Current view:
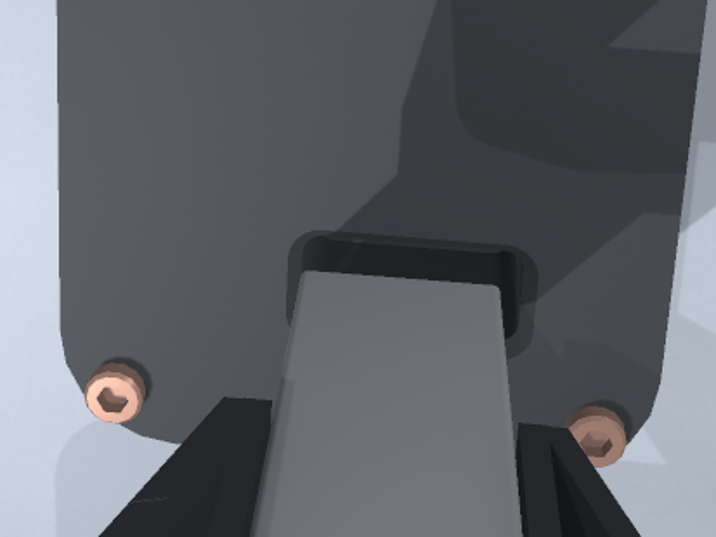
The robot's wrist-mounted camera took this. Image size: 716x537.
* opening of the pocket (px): (410, 295)
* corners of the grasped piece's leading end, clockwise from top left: (301, 268), (500, 283), (494, 350), (298, 334)
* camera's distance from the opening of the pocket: 11.9 cm
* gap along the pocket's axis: 1.8 mm
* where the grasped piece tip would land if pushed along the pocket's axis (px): (399, 298)
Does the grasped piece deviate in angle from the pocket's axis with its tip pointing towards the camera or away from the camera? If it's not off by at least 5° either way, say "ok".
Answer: ok
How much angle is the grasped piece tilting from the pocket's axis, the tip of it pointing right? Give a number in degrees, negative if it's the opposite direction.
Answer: -1
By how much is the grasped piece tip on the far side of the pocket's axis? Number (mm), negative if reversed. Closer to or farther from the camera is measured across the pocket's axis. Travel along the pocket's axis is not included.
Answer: 0.4
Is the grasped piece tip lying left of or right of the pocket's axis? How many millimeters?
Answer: left, 1.0 mm
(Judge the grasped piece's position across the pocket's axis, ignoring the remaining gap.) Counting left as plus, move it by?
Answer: -1.0 mm
